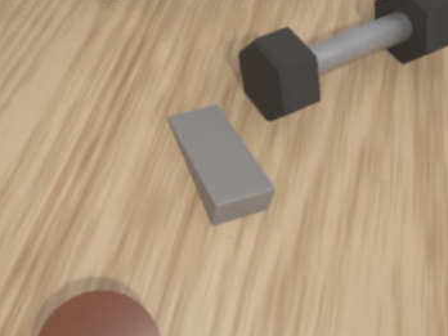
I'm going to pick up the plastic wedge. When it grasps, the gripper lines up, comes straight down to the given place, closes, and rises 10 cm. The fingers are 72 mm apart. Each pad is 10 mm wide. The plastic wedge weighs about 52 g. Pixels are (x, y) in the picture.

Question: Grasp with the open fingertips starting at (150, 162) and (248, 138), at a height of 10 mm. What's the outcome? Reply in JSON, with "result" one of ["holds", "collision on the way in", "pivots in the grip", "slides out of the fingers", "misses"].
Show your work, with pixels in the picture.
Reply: Way in: clear.
The fingers overlap it by 5 mm from their tips.
Width at the pads: 41 mm
Once gripped, the pads press on it about 5° from head-on.
Weight: about 52 g
Center of mass: (222, 169), 19 mm horizontally from the middle of where it's gripped
The pads can hold that.
Answer: {"result": "holds"}
